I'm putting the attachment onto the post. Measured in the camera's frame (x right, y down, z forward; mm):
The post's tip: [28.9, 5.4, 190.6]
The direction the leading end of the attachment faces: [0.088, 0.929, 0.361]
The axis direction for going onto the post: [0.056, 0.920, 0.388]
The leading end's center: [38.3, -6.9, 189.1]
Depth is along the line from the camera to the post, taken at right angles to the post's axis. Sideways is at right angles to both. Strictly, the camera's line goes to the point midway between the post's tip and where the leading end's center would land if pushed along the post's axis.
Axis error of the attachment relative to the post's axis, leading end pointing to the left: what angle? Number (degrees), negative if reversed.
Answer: -2
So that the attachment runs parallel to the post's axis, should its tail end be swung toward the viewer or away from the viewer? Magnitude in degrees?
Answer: Toward, 1 degree
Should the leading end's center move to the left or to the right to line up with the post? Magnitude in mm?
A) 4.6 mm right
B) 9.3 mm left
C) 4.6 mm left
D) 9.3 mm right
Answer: B
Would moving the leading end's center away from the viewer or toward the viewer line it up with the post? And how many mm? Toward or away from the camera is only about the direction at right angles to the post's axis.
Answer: Toward, 5.0 mm
